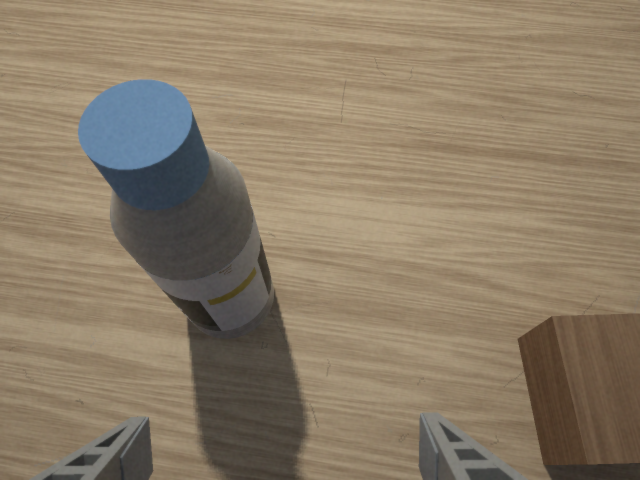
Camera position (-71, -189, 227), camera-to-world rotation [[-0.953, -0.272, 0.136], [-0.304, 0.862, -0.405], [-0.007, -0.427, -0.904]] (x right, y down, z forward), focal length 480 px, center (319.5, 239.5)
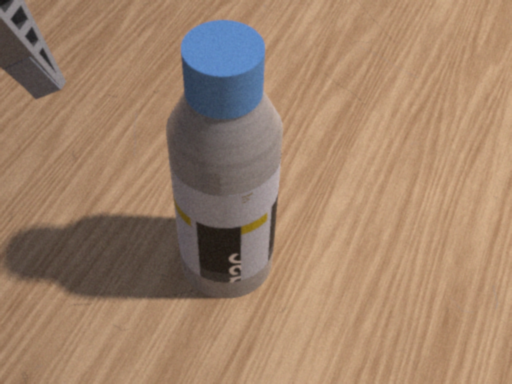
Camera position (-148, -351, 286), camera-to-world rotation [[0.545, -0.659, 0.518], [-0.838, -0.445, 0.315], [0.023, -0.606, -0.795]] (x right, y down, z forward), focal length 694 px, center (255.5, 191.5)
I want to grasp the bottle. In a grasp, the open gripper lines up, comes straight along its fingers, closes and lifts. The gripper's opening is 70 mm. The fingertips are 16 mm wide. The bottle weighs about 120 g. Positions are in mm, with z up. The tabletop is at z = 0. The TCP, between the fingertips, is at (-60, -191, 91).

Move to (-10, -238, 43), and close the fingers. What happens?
It's held firmly, and lifts cleanly.
